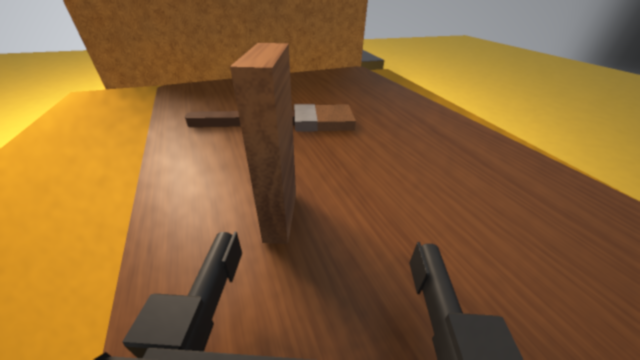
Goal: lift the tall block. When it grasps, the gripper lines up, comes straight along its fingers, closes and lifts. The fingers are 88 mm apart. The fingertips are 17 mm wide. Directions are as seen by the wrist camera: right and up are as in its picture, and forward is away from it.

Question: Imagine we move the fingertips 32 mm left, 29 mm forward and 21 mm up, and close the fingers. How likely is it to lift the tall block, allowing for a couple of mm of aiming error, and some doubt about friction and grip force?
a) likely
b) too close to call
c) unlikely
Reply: a

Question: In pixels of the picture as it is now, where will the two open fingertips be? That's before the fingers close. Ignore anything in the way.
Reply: (202, 197) and (343, 205)

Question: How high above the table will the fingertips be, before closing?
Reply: 32 mm
